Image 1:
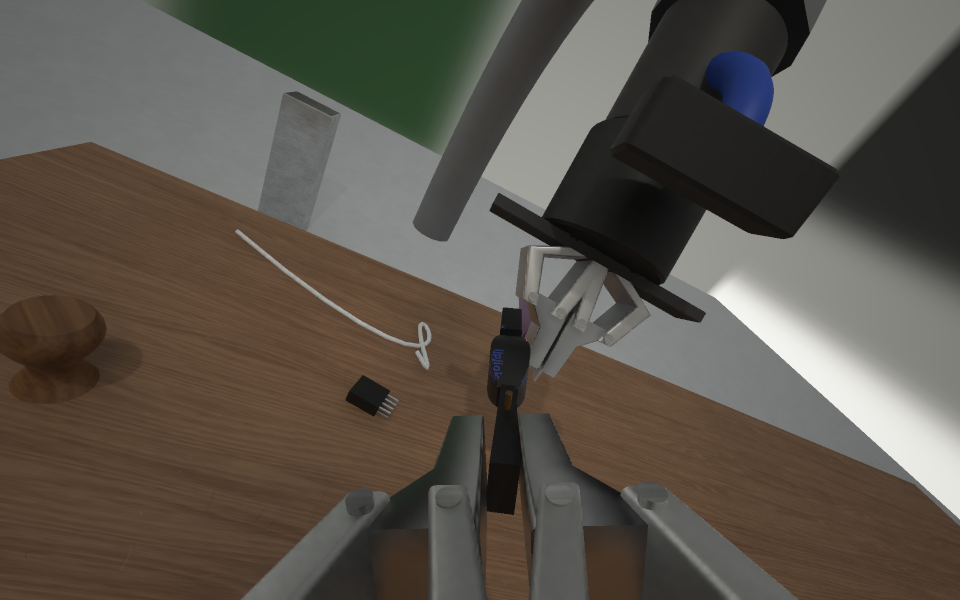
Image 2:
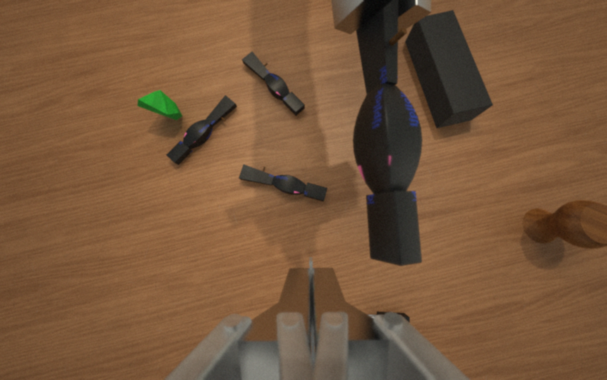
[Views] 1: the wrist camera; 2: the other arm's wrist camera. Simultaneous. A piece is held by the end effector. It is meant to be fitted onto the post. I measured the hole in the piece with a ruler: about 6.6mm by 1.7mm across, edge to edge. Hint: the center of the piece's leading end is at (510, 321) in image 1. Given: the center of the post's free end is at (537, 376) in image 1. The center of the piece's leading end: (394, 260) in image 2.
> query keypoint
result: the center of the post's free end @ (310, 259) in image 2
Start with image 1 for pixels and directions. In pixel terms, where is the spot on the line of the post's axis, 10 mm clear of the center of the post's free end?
(539, 387)
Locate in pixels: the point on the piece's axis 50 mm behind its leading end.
(507, 388)
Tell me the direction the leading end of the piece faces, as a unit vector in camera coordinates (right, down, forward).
[0.10, -0.38, 0.92]
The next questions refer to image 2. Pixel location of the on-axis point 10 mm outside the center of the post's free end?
(310, 233)
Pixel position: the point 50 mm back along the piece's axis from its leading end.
(382, 104)
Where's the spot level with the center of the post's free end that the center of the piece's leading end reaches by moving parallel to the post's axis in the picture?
(395, 273)
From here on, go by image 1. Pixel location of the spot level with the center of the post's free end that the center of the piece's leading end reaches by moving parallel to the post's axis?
(510, 318)
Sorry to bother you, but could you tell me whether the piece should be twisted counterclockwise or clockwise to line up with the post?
Clockwise
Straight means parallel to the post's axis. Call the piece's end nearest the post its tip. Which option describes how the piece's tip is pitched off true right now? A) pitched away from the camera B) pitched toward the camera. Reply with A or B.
B
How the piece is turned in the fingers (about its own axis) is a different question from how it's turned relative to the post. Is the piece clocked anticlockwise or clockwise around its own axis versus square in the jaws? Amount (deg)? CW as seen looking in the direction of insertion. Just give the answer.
clockwise, 7°
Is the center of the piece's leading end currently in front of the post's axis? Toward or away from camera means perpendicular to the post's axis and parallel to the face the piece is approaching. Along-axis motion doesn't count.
yes
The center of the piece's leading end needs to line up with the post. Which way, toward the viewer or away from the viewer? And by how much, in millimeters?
away, 30.2 mm
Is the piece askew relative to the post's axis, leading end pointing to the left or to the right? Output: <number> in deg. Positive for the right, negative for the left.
1
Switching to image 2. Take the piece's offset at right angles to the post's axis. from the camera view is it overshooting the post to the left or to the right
to the right
